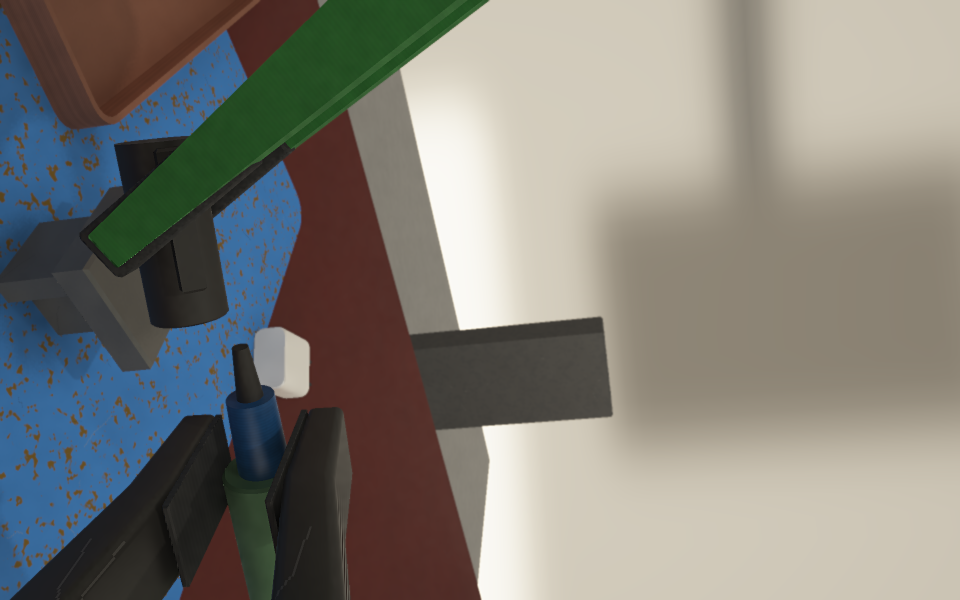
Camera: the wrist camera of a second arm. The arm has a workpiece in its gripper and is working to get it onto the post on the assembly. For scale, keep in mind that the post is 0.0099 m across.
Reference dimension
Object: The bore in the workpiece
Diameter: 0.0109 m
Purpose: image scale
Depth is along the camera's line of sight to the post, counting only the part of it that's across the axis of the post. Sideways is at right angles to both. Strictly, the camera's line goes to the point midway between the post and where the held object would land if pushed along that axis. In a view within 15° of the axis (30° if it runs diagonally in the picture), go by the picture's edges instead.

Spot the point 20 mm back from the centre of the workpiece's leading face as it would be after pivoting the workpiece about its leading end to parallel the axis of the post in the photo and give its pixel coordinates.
(165, 209)
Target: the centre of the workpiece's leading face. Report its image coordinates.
(190, 317)
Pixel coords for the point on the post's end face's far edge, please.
(239, 343)
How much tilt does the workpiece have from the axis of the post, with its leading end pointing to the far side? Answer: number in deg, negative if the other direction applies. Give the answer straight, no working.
-7
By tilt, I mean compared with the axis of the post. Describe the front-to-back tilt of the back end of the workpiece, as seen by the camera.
Leaning away from the camera
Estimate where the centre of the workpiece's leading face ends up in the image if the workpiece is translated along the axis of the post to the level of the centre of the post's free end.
(198, 352)
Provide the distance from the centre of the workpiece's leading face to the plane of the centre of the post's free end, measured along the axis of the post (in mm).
7.0 mm
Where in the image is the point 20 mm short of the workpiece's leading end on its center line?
(169, 205)
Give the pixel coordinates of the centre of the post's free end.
(240, 347)
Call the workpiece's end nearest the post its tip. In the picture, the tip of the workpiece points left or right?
left
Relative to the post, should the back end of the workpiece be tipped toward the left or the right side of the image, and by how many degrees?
Toward the left side, 2 degrees
